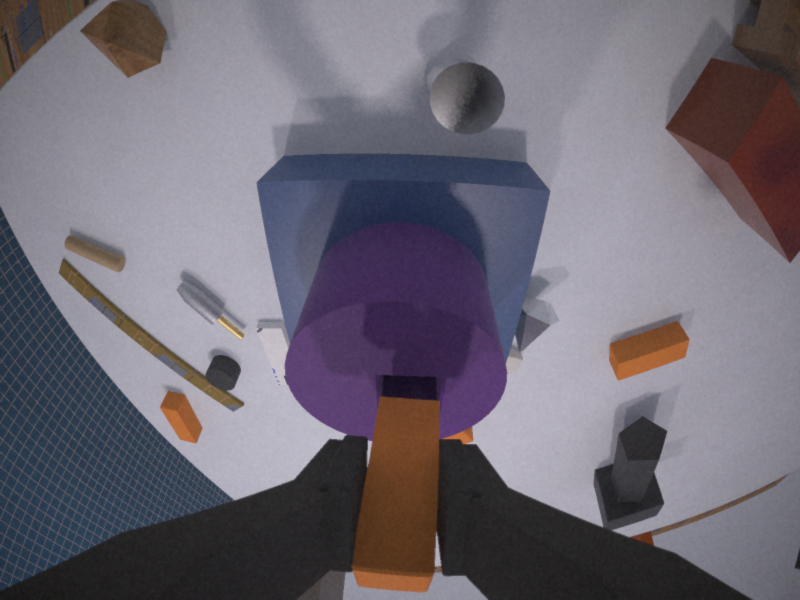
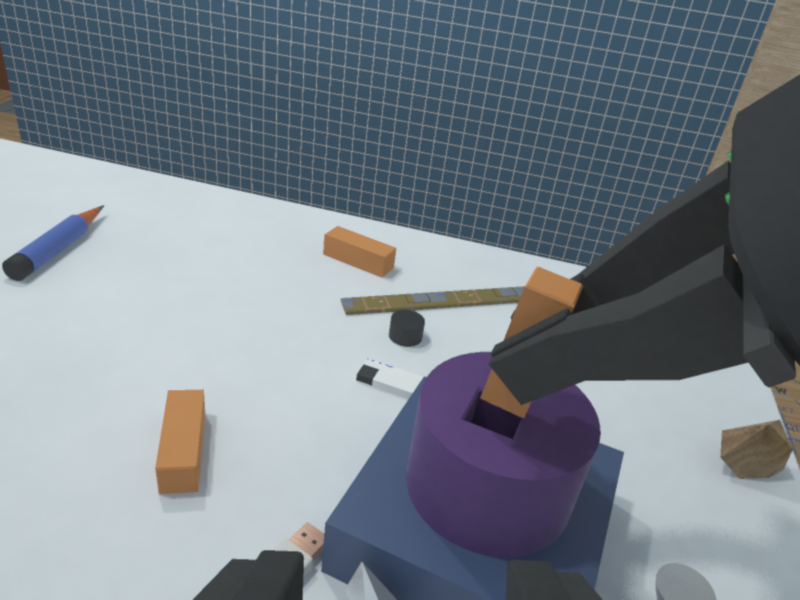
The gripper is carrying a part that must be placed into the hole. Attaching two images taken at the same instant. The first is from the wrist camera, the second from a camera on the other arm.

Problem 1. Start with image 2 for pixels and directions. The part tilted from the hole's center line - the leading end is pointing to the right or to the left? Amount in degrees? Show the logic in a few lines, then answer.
Leading end at (507, 396)
30 mm back along its center line: (535, 330)
If it were straight, that would be at (526, 329)
The difference has a component of 9.6 px to the right
At about 3.1 px/mm, that's 9.6 / 3.1 = 3.1 mm
Its rear end leans asin(3.1 / 30) = 6° that way, so its leading end points to the left
=> 6° left

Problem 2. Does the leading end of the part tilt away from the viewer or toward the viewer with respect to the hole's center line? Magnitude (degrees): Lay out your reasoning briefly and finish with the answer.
Leading end at (507, 396)
30 mm back along its center line: (535, 330)
If it were straight, that would be at (526, 329)
The difference has a component of 2.0 px away from the viewer
At about 1.69 px/mm, that's 2.0 / 1.69 = 1.2 mm
Its rear end leans asin(1.2 / 30) = 2° that way, so its leading end points toward the viewer
=> 2° toward

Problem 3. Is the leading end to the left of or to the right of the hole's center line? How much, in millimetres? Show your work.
Leading end at (507, 396), hole at (495, 412)
Gap along the axis ≈ 8.6 mm
Pushed straight in, it lands at (502, 414)
Its miss has a component of 7.0 px to the right
Scale that way ≈ 2.81 px/mm
Offset = 7.0 / 2.81 = 2.5 mm
=> 2.5 mm right
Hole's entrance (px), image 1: (409, 397)
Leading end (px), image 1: (408, 415)
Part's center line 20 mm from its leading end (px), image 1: (403, 475)
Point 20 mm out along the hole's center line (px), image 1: (408, 454)
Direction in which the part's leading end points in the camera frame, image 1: [0.09, -0.54, 0.84]
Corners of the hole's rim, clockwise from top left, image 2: (479, 388), (526, 406), (513, 437), (463, 418)
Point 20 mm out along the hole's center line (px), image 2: (507, 369)
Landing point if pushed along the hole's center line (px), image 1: (409, 392)
